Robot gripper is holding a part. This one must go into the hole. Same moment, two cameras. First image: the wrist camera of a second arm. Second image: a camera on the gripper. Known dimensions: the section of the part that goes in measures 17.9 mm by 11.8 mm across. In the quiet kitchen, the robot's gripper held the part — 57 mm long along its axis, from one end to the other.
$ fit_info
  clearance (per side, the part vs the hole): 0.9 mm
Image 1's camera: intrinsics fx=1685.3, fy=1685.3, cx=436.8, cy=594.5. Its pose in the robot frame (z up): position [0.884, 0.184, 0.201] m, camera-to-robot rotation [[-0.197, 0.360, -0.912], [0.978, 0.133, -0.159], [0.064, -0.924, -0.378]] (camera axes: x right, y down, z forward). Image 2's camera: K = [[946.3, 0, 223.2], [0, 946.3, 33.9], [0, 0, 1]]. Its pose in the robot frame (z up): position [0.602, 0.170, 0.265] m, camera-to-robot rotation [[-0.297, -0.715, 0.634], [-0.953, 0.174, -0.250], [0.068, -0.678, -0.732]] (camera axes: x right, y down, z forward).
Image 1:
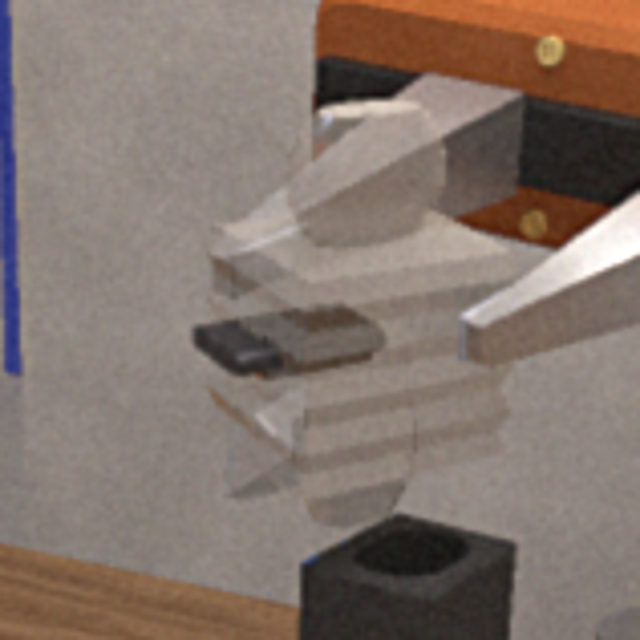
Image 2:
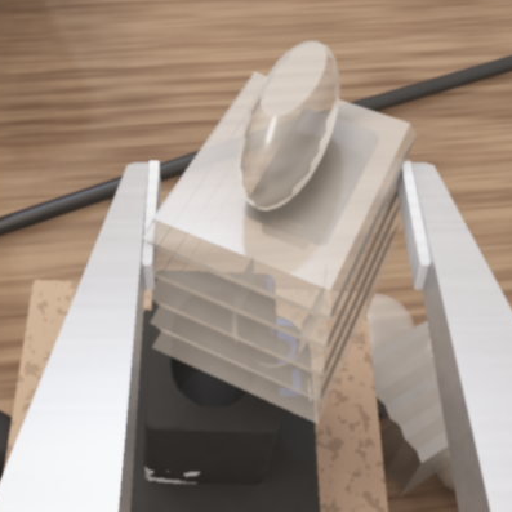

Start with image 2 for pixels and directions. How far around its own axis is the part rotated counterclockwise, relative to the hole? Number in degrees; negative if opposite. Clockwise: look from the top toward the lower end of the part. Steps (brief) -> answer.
Across its lower end, its midline runs from [255, 325] to [299, 345]
Matched to the hole, that would run from [252, 335] to [301, 335]
So it's rolled about 26° clockwise
Final answer: -26
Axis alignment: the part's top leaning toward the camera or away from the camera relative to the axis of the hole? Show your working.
If it were straight, the part would be seen about 26° from end-on
It's seen about 32° from end-on
Its top leans 32 - 26 = 6° away from the camera, so its lower end points toward the camera
Final answer: Away
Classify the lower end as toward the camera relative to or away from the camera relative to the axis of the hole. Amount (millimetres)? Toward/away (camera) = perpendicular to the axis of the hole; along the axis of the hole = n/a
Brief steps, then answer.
Image 2: lower end at [277, 335], hole at [213, 345]
Image 1: lower end at [351, 512], hole at [412, 551]
Let g be the gap along the axis, d the offset away from image 2's camera, and s the offset to the right in image 2
s ≈ 9.8 mm
In image 2 it looks 3.0 mm out along the axis: 0.42 g + 0.91 d - 0.06 s = 3.0
In image 1 it looks 5.1 mm out along the axis: 0.93 g - 0.27 d + 0.23 s = 5.1
Solving: g = 3.7 mm, d = 2.2 mm
Final answer: 2.2 mm away
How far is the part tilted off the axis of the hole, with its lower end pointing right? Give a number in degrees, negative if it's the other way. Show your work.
Lower end at [277, 335]
50 mm back along its center line: [291, 118]
If it were straight, that would be at [321, 155]
The difference has a component of 35.6 px left
At about 7.99 px/mm, that's 35.6 / 7.99 = 4.5 mm
Its top leans asin(4.5 / 50) = 5° that way, so its lower end points right
Final answer: 5
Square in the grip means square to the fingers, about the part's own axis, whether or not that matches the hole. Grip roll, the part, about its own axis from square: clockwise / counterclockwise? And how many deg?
26° clockwise
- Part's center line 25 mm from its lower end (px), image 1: [359, 348]
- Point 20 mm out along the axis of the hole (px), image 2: [221, 287]
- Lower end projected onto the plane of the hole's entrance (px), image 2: [274, 345]
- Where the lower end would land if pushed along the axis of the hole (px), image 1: [350, 536]
